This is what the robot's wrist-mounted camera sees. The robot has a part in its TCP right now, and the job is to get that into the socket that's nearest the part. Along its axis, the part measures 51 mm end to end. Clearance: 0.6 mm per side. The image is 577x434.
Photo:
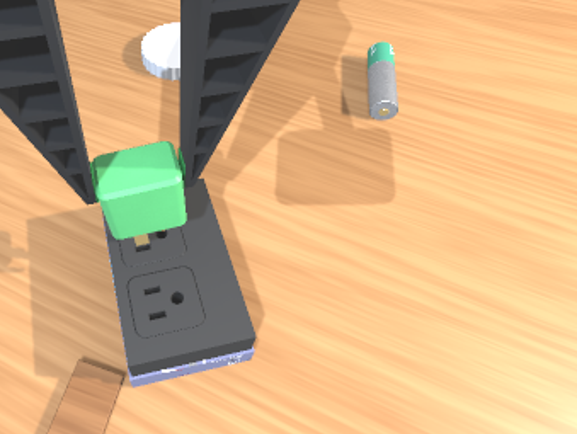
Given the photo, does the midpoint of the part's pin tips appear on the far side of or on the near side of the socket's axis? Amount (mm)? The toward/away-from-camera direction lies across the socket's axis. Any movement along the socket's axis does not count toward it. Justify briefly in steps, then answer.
Tip at (150, 229), socket at (150, 235)
Gap along the axis ≈ 16.1 mm
Pushed straight in, it lands at (152, 245)
Its miss has a component of 10.1 px to the near side
Scale that way ≈ 1.69 px/mm
Offset = 10.1 / 1.69 = 6.0 mm
=> Near side, 6.0 mm

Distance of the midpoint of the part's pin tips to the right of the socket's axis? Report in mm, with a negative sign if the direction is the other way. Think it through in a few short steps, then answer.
Tip at (150, 229), socket at (150, 235)
Gap along the axis ≈ 16.1 mm
Pushed straight in, it lands at (152, 245)
Its miss has a component of 1.1 px right
Scale that way ≈ 1.92 px/mm
Offset = 1.1 / 1.92 = 0.6 mm
=> 0.6

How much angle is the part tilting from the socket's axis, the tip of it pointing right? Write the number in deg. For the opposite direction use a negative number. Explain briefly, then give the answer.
Tip at (150, 229)
50 mm back along its center line: (135, 168)
If it were straight, that would be at (143, 167)
The difference has a component of 7.5 px left
At about 2.51 px/mm, that's 7.5 / 2.51 = 3.0 mm
Its top leans asin(3.0 / 50) = 3° that way, so its tip points right
=> 3

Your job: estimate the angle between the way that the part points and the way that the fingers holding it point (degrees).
5°

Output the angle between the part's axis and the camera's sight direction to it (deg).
30°
